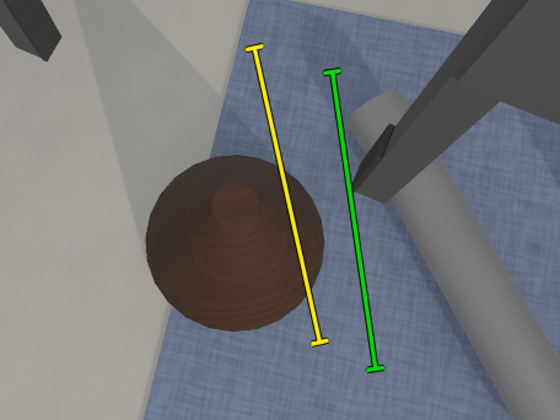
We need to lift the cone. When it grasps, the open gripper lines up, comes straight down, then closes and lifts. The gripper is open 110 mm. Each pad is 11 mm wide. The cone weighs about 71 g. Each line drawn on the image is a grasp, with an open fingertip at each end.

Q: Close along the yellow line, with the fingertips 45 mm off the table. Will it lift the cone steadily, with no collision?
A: No.
